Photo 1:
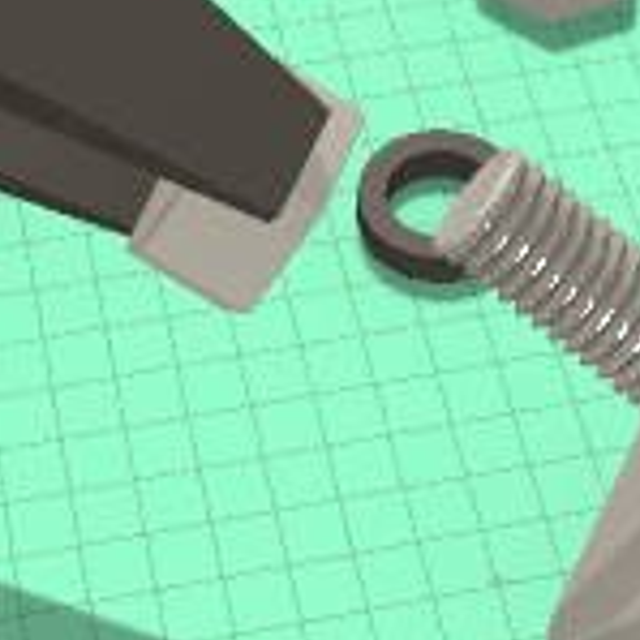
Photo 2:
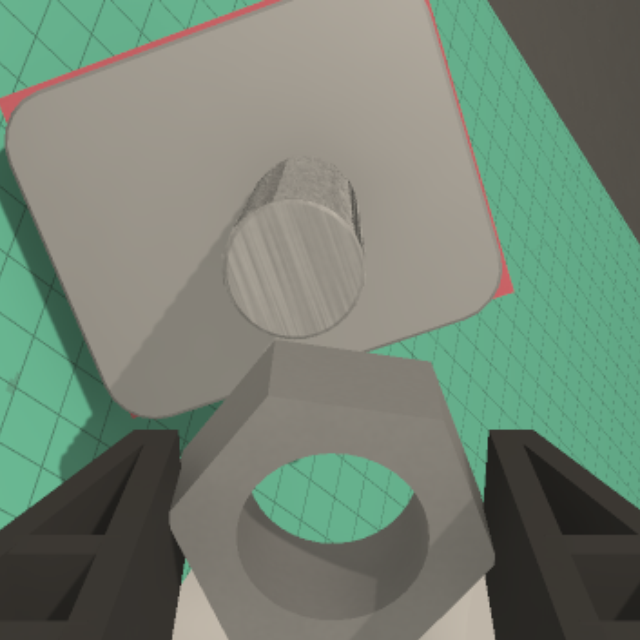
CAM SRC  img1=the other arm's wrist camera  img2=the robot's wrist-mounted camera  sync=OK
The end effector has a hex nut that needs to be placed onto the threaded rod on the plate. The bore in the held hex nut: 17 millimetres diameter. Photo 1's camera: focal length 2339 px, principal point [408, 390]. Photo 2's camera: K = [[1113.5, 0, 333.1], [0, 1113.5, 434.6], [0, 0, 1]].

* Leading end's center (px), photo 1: [294, 215]
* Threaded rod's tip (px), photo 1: [473, 196]
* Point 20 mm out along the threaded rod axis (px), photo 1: [340, 91]
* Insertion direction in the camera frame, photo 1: [0.78, 0.59, 0.23]
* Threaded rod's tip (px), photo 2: [294, 271]
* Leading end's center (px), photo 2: [332, 469]
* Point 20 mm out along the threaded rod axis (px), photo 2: [286, 314]
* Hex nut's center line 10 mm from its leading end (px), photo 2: [332, 519]
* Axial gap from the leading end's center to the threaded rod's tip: 16.7 mm
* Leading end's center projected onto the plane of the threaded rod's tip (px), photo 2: [332, 415]
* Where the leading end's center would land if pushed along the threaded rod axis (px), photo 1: [409, 304]

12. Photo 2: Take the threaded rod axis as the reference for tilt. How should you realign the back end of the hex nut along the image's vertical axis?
Tilt it up

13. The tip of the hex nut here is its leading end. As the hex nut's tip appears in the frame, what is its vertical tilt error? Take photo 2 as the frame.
Tip tilted up

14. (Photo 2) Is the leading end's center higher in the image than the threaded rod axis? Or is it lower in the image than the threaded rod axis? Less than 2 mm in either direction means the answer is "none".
Lower

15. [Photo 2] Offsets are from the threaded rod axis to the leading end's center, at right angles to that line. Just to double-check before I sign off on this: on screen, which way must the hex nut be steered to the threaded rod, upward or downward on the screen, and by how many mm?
Upward, 16.5 mm

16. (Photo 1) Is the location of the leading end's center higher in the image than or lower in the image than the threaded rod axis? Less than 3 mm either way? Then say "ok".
Lower

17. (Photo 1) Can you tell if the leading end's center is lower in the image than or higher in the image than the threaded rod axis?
Lower
